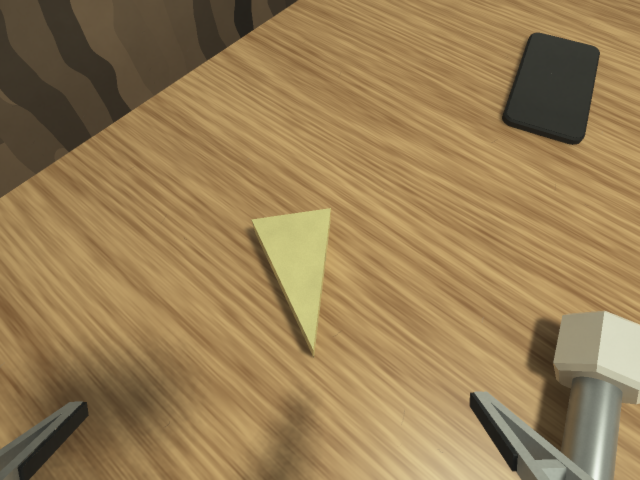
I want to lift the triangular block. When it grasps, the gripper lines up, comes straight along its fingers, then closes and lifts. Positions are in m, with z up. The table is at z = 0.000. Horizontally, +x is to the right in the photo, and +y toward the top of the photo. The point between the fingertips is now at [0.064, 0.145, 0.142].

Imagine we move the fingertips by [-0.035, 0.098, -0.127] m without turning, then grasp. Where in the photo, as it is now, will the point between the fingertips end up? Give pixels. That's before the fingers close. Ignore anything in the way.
[253, 277]

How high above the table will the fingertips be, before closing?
0.015 m

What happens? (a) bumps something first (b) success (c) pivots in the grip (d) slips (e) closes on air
b

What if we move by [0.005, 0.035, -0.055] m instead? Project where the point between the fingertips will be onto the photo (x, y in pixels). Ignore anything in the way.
[306, 337]
